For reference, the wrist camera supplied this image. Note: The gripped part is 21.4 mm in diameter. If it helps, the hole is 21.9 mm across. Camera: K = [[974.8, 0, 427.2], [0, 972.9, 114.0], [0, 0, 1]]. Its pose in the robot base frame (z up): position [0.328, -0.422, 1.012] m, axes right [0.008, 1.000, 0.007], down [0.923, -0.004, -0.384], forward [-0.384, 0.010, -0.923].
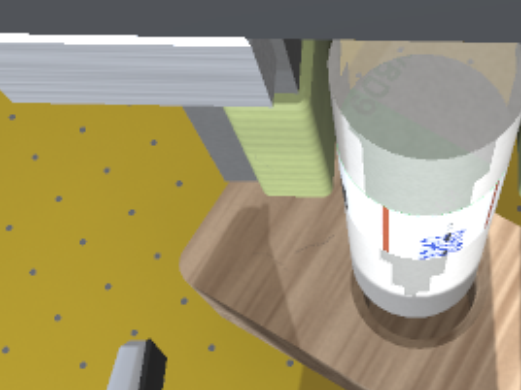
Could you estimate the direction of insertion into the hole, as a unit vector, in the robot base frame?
[0.00, 0.00, -1.00]
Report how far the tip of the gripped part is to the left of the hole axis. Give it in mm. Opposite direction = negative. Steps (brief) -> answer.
Lower end at (415,256), hole at (419,279)
Gap along the axis ≈ 19.9 mm
Pushed straight in, it lands at (415,282)
Its miss has a component of 4.0 px to the left
Scale that way ≈ 5.33 px/mm
Offset = 4.0 / 5.33 = 0.8 mm
Answer: 0.8
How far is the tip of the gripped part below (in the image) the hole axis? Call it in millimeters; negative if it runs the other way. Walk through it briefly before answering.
Lower end at (415,256), hole at (419,279)
Gap along the axis ≈ 19.9 mm
Pushed straight in, it lands at (415,282)
Its miss has a component of 3.5 px toward the bottom of the picture
Scale that way ≈ 5.26 px/mm
Offset = 3.5 / 5.26 = 0.7 mm
Answer: 0.7
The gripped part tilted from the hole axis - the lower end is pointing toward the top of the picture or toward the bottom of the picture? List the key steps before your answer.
Lower end at (415,256)
50 mm back along its center line: (424,137)
If it were straight, that would be at (413,153)
The difference has a component of 16.1 px toward the top of the picture
At about 7.67 px/mm, that's 16.1 / 7.67 = 2.1 mm
Its top leans asin(2.1 / 50) = 2° that way, so its lower end points toward the bottom of the picture
Answer: Down
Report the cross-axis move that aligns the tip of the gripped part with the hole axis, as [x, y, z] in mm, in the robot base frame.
[-0.7, 0.7, 0.0]
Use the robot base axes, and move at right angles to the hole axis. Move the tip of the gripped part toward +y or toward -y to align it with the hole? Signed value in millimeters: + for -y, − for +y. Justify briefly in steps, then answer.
Move to the right ≈ 0.7 mm, along [0.01, 1.00, 0.00]
Move toward the bottom of the picture ≈ -0.7 mm, along [1.00, -0.01, 0.00]
y: 0.7 × 1.0 + -0.7 × -0.01 = 0.7 mm
Answer: -0.7
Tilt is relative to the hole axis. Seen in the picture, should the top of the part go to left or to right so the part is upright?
left
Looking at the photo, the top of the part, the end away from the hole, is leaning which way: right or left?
right
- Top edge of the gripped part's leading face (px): (415,202)
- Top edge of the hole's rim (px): (419,222)
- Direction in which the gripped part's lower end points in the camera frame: [-0.03, 0.42, 0.91]
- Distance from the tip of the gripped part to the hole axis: 1.0 mm
